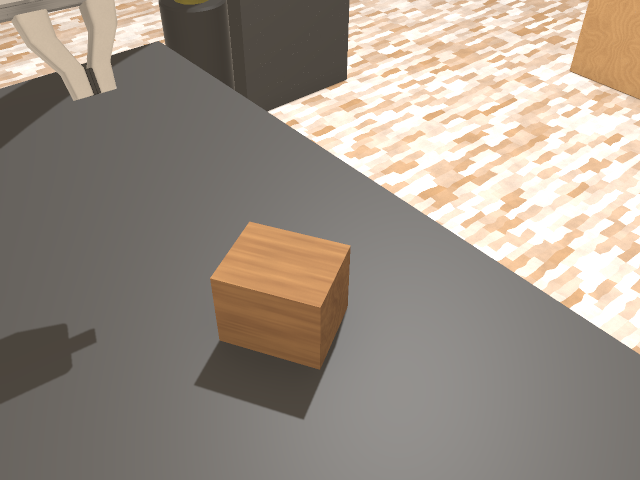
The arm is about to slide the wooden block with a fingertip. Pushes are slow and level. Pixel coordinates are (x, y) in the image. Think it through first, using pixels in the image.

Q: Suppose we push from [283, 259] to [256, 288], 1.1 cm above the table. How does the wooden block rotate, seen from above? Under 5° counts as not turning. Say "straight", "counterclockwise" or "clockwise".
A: Center of mass: [283, 293]
Looking along the push, its line passes 3.0 cm right of the center of mass.
Pushing on the right turns it counterclockwise.
Answer: counterclockwise
